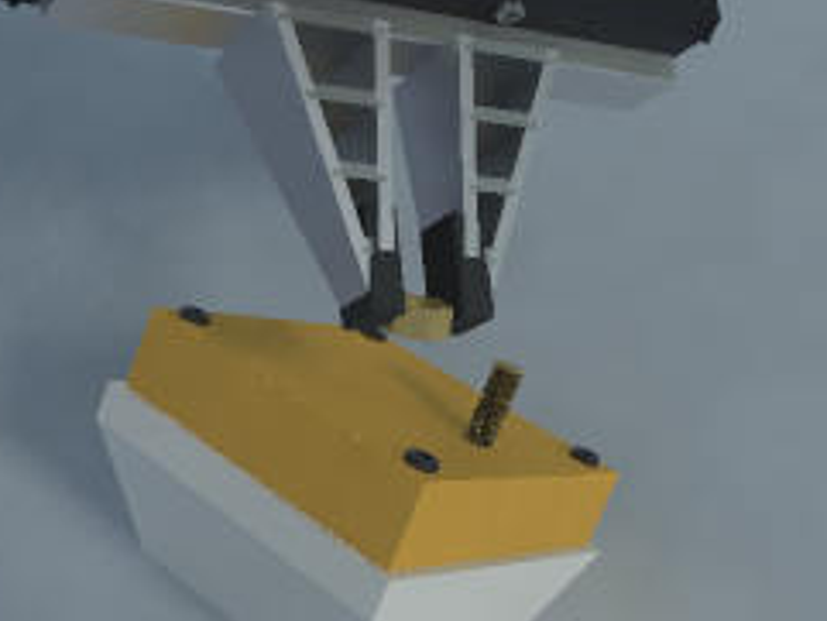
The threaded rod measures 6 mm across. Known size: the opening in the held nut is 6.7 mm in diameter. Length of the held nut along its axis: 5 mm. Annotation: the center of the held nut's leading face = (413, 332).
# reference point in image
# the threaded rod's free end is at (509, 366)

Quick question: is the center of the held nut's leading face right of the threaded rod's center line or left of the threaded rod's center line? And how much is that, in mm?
left, 17 mm
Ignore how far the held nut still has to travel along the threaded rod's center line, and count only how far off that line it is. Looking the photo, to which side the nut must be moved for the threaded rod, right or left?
Right
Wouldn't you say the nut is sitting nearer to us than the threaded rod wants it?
Yes
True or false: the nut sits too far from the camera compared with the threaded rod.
False
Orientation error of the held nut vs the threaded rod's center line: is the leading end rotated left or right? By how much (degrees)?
right, 12°
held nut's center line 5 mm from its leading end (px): (419, 301)
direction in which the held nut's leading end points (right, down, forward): [-0.17, 0.96, 0.21]
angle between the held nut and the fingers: 31°
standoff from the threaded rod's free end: 5 mm
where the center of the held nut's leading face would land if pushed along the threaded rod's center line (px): (402, 361)
